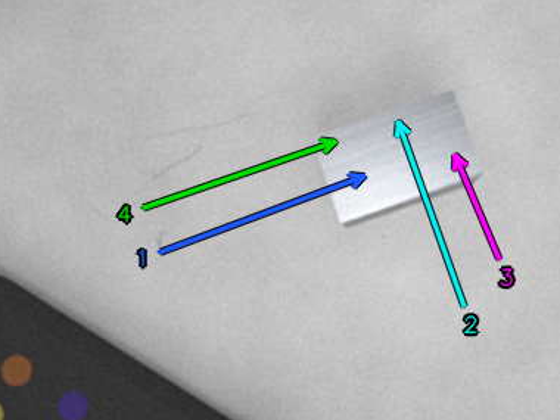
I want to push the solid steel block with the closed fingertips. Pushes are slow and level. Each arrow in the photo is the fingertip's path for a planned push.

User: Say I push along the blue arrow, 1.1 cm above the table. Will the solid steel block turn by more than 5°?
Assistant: No
